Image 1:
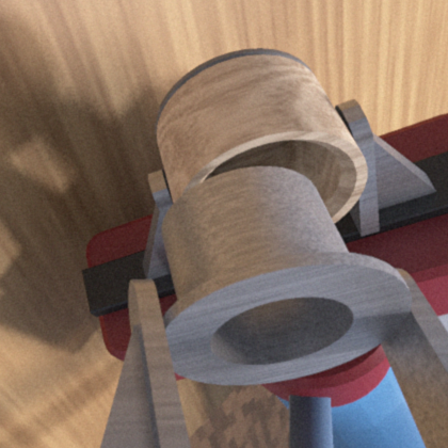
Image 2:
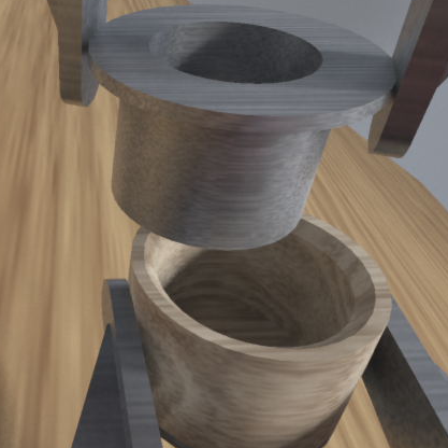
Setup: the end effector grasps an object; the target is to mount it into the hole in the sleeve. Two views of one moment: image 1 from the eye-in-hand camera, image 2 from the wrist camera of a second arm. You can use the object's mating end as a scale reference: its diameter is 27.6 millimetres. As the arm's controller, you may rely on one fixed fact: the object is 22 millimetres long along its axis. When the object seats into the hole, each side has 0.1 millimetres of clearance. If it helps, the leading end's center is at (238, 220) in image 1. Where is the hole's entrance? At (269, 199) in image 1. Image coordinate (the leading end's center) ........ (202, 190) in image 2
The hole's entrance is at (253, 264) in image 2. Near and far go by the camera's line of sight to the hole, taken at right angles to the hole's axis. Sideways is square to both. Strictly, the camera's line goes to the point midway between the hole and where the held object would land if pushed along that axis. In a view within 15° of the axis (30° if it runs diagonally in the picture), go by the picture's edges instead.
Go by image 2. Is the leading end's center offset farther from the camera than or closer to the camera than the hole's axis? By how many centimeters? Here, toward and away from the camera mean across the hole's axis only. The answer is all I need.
0.45 cm farther
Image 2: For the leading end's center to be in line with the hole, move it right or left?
right
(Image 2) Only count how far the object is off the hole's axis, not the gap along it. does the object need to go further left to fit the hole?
no
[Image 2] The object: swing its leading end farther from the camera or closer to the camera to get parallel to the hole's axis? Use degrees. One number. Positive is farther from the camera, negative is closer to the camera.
0
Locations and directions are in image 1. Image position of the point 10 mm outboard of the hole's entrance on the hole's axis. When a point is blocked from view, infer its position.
(286, 240)
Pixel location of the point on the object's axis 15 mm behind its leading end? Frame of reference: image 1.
(264, 292)
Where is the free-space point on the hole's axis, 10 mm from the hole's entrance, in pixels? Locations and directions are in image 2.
(268, 210)
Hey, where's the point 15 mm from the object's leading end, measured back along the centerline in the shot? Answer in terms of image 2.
(221, 100)
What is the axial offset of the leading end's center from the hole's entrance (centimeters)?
0.81
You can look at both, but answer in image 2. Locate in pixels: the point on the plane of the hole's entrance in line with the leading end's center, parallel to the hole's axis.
(194, 232)
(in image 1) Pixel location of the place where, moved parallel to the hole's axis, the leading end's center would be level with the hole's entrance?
(226, 186)
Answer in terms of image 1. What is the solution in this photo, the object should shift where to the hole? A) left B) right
B
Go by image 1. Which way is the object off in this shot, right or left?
It's off to the left.
